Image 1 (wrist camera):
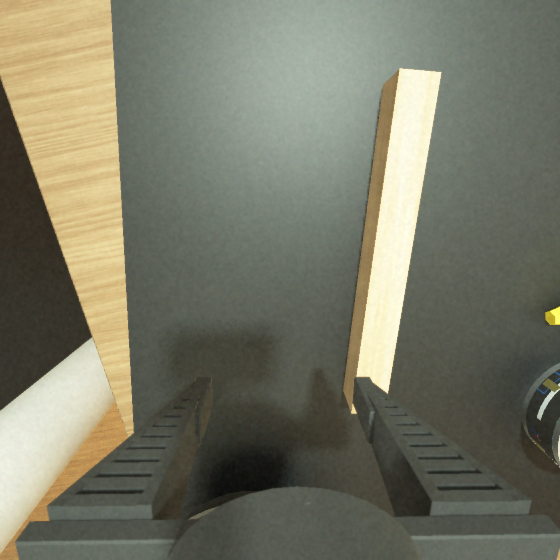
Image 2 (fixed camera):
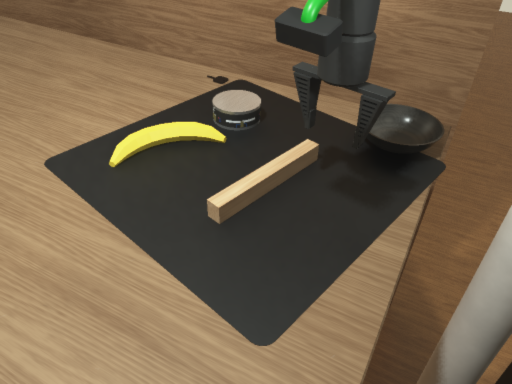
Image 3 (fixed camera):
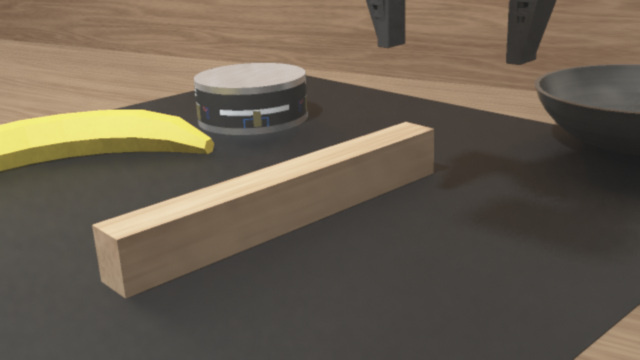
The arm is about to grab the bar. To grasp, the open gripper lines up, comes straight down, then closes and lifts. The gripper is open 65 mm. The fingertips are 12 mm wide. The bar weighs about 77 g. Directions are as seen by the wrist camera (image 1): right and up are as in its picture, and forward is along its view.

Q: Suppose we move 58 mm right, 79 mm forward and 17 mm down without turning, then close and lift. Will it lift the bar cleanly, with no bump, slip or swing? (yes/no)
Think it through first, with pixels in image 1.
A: Open fingertips: [319, 379] and [412, 378]
Their height above the table: 16 mm
Way in: clear.
The fingers overlap it by 12 mm from their tips.
Width at the pads: 22 mm
Once gripped, the pads press on it head-on.
Weight: about 77 g
Center of mass: [383, 258], 84 mm horizontally from the middle of where it's gripped
The pads can hold that.
Answer: yes

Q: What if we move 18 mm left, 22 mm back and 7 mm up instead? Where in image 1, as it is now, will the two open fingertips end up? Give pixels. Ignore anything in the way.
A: [156, 390] and [319, 389]

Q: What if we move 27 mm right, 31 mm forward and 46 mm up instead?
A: [271, 289] and [389, 289]
